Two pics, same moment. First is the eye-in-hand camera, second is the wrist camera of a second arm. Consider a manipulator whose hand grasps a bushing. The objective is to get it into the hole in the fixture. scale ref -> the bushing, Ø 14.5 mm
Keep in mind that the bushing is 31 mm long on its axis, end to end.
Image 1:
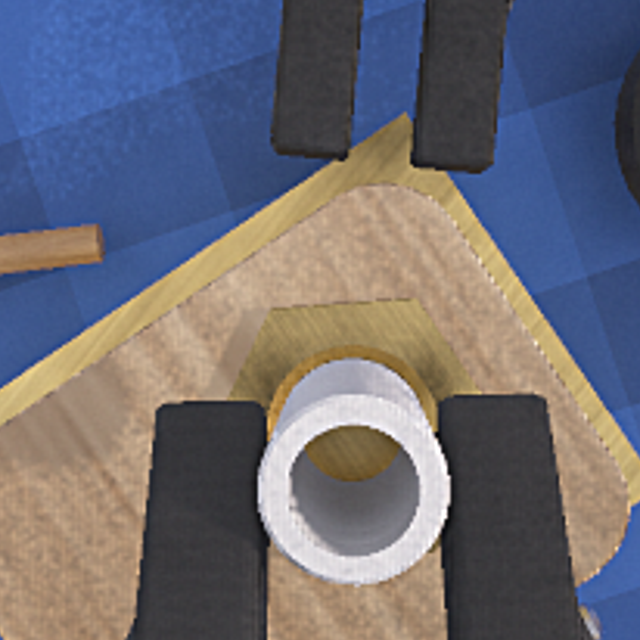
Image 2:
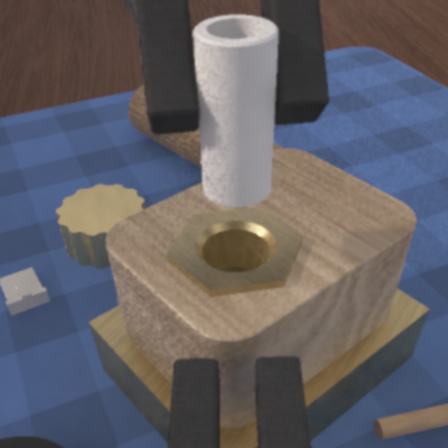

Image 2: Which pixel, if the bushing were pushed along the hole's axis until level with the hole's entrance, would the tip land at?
(237, 251)

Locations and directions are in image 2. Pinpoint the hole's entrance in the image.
(235, 245)

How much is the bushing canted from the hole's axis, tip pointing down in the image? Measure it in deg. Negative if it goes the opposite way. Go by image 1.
0

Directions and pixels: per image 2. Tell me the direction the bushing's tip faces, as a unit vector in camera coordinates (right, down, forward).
[0.01, 0.69, 0.72]

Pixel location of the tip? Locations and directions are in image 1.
(352, 431)

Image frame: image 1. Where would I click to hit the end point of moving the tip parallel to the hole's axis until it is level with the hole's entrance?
(351, 409)

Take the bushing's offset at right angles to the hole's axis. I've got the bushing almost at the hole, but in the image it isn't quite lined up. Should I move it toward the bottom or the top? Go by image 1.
bottom

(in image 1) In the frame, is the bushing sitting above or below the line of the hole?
Above

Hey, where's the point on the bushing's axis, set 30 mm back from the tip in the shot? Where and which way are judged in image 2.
(235, 35)

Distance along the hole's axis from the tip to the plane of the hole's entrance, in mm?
18 mm

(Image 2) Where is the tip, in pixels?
(237, 187)

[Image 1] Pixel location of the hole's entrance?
(352, 431)

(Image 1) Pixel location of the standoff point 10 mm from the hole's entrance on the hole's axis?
(353, 444)

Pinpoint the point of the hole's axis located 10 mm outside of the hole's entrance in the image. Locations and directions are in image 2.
(235, 210)

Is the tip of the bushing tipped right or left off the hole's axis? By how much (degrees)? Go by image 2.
0°
